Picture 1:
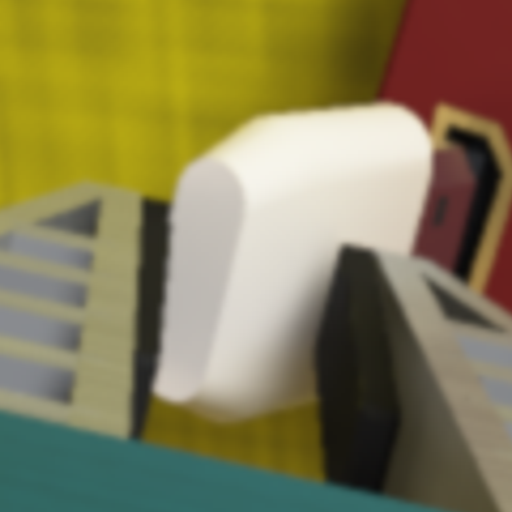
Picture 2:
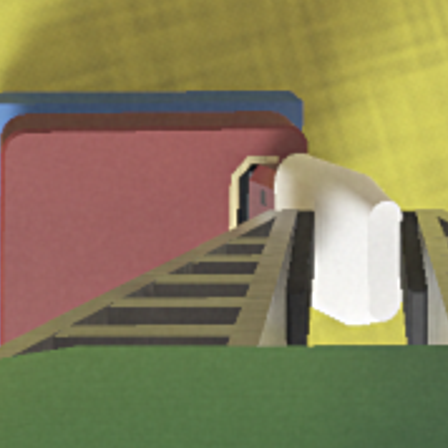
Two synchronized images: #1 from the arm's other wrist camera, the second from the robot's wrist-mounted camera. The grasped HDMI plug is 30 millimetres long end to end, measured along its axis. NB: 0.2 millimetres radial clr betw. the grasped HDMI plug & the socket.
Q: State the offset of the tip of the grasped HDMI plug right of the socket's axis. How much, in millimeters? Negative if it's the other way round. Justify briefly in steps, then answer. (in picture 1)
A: Tip at (434, 235), socket at (452, 225)
Gap along the axis ≈ 1.9 mm
Pushed straight in, it lands at (439, 230)
Its miss has a component of 12.6 px left
Scale that way ≈ 13.46 px/mm
Offset = 12.6 / 13.46 = 0.9 mm
Final answer: -0.9
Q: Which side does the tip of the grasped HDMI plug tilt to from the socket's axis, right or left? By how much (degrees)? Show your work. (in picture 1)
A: Tip at (434, 235)
30 mm back along its center line: (193, 279)
If it were straight, that would be at (342, 337)
The difference has a component of 157.3 px left
At about 15.46 px/mm, that's 157.3 / 15.46 = 10.2 mm
Its rear end leans asin(10.2 / 30) = 20° that way, so its tip points right
Final answer: 20° right
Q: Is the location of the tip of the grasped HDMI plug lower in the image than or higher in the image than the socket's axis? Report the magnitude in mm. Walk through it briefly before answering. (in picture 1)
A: Tip at (434, 235), socket at (452, 225)
Gap along the axis ≈ 1.9 mm
Pushed straight in, it lands at (439, 230)
Its miss has a component of 5.2 px down in the image
Scale that way ≈ 13.42 px/mm
Offset = 5.2 / 13.42 = 0.4 mm
Final answer: 0.4 mm lower
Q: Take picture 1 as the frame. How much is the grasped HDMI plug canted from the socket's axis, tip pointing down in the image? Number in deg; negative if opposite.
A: 5
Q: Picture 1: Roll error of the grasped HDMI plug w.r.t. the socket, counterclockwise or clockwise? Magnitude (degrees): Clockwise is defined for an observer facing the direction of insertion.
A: 3° counterclockwise
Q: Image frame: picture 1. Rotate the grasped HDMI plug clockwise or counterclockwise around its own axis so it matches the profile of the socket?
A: clockwise
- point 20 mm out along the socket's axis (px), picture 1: (396, 288)
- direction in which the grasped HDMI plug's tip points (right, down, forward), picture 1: [0.58, 0.02, 0.81]
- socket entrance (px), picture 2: (253, 210)
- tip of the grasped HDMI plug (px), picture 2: (261, 209)
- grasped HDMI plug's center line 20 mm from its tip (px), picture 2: (339, 242)
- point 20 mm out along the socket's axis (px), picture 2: (282, 250)
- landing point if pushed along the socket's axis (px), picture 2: (258, 206)
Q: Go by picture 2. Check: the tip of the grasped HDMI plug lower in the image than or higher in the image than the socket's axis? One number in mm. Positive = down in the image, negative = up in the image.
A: -0.6
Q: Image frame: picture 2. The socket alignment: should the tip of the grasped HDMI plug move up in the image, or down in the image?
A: down
